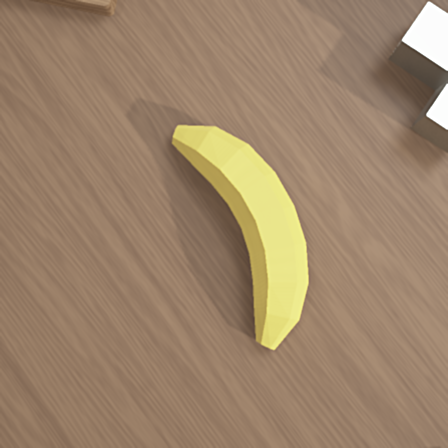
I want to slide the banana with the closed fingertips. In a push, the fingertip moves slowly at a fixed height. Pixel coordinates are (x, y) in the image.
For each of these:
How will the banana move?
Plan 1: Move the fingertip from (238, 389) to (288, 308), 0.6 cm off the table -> It slides, and turns counterclockwise by about 15° (seen from above).
